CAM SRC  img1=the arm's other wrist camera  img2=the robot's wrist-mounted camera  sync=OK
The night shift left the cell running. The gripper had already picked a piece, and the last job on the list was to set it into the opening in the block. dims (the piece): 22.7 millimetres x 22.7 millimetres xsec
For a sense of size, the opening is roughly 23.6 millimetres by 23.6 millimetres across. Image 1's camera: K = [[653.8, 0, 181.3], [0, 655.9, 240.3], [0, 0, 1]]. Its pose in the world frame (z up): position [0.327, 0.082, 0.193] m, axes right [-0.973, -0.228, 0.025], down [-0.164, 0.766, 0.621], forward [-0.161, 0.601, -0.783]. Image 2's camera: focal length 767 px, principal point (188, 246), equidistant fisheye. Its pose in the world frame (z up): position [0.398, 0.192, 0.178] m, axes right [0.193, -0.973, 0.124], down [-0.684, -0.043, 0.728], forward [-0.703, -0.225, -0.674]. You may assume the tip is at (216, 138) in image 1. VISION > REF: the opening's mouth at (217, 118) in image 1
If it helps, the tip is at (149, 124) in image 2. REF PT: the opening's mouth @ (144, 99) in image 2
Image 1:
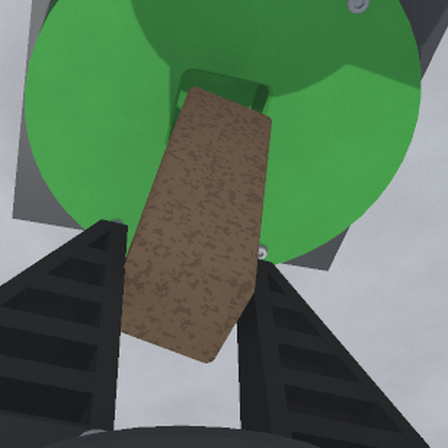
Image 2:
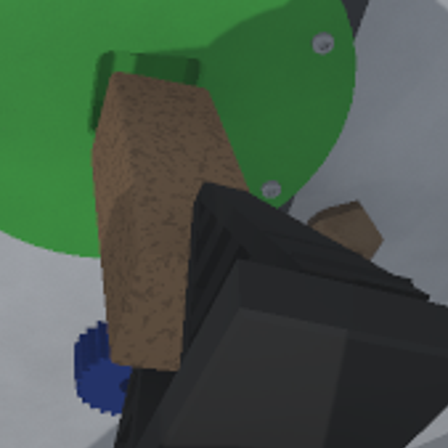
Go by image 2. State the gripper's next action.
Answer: Tilt the piece's rear end 2° left and 10° away from the camera, pivoting on its tip. Turn it 6° counterclockwise, as seen from its rear end. Shift the piece 1.1 mm away from the camera. Then guide it straight in.
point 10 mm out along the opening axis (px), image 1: (220, 136)
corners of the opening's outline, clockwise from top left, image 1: (186, 70), (271, 88), (246, 162), (166, 147)
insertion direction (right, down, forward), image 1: [-0.03, -0.62, 0.78]
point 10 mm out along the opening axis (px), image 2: (148, 125)
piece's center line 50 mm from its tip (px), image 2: (181, 259)
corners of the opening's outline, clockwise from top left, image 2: (101, 53), (203, 62), (183, 141), (89, 134)
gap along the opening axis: 11.5 mm
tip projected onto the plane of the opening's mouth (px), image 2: (145, 95)
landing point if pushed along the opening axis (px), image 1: (213, 117)
